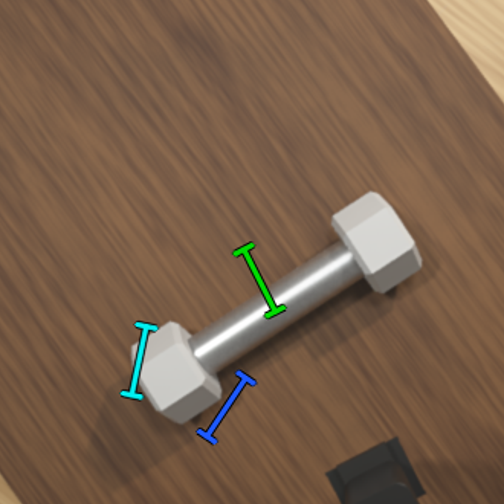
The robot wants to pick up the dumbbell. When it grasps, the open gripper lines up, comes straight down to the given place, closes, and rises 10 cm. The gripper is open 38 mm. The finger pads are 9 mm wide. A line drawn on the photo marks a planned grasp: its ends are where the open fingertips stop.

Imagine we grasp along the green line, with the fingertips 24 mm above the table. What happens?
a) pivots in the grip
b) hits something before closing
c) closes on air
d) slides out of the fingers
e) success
b
